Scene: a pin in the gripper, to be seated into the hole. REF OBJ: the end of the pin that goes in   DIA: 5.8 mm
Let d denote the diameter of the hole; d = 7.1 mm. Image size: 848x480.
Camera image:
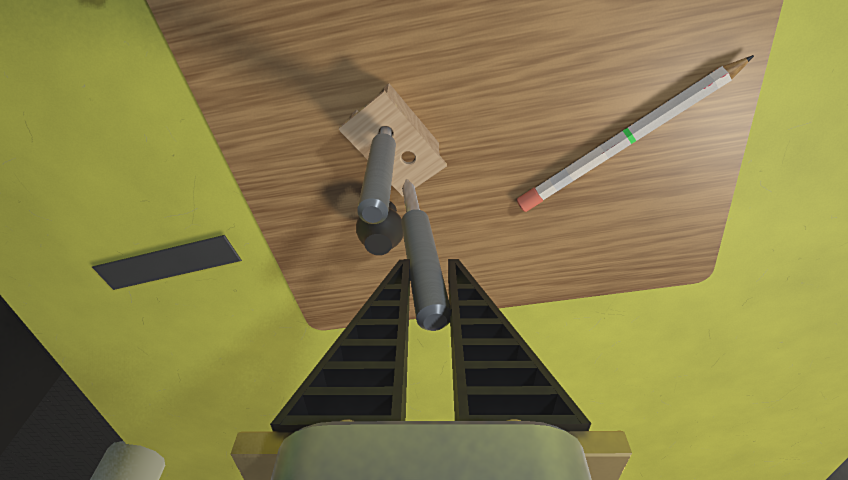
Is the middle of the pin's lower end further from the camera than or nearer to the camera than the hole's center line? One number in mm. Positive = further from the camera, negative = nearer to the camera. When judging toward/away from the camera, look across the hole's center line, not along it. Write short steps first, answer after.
Tip at (406, 179), hole at (408, 158)
Gap along the axis ≈ 19.2 mm
Pushed straight in, it lands at (408, 160)
Its miss has a component of 2.1 px further from the camera
Scale that way ≈ 1.77 px/mm
Offset = 2.1 / 1.77 = 1.2 mm
Answer: 1.2
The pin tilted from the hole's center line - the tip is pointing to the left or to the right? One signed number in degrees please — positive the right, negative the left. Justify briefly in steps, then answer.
Tip at (406, 179)
50 mm back along its center line: (418, 239)
If it were straight, that would be at (402, 244)
The difference has a component of 16.0 px to the right
At about 2.58 px/mm, that's 16.0 / 2.58 = 6.2 mm
Its back end leans asin(6.2 / 50) = 7° that way, so its tip points to the left
Answer: -7
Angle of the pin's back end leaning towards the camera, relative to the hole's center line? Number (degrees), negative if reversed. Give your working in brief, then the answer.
If it were straight, the pin would be seen about 30° from end-on
It's seen about 28° from end-on
Its back end leans 30 - 28 = 2° nearer to the camera, so its tip points further from the camera
Answer: 2
